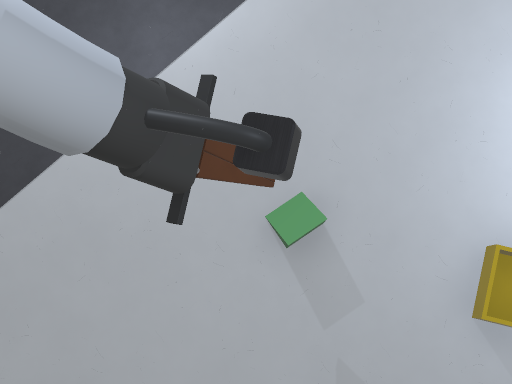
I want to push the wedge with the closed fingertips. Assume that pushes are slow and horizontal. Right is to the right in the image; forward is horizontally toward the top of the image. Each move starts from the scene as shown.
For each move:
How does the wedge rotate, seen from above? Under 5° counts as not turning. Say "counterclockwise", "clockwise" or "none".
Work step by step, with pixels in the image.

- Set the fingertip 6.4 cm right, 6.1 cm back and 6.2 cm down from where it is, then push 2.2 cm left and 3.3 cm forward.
Center of mass: (298, 223)
Path: (336, 255) to (312, 221)
Looking along the push, its line passes 1.1 cm right of the center of mass.
Pushing on the right turns it counterclockwise.
Answer: counterclockwise

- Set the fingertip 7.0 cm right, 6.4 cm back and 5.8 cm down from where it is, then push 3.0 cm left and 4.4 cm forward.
Center of mass: (298, 223)
Path: (342, 258) to (310, 212)
Looking along the push, its line passes 1.4 cm right of the center of mass.
Pushing on the right turns it counterclockwise.
Answer: counterclockwise

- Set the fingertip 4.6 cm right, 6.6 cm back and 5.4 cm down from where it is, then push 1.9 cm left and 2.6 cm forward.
Center of mass: (298, 223)
Path: (317, 259) to (296, 232)
Looking along the push, its line passes 0.8 cm left of the center of mass.
Pushing on the left turns it clockwise.
Answer: clockwise
